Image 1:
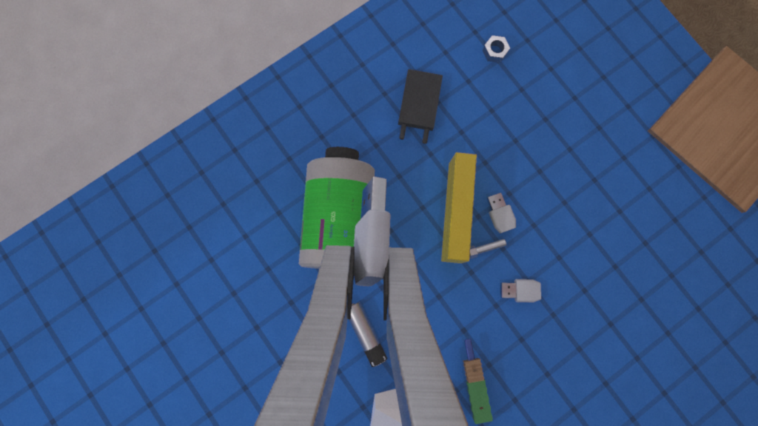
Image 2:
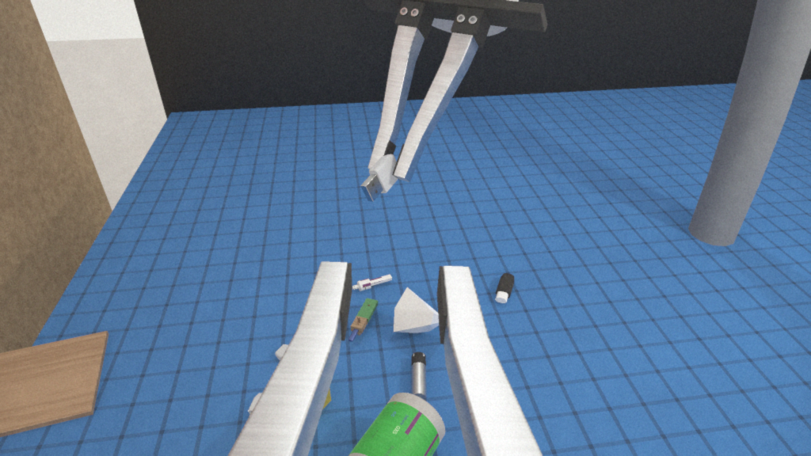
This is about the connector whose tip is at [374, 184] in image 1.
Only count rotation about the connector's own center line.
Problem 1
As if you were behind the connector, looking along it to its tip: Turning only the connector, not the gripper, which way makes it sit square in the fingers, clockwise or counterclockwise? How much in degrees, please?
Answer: Counterclockwise, 16 deg
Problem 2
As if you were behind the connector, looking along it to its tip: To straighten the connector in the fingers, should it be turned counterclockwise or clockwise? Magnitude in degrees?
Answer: Counterclockwise, 16 deg
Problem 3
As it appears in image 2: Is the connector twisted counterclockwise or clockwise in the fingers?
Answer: Counterclockwise
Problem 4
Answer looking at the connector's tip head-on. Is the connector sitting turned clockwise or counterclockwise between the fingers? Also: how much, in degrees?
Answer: Counterclockwise, 16 deg
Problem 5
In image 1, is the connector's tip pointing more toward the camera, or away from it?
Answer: Away
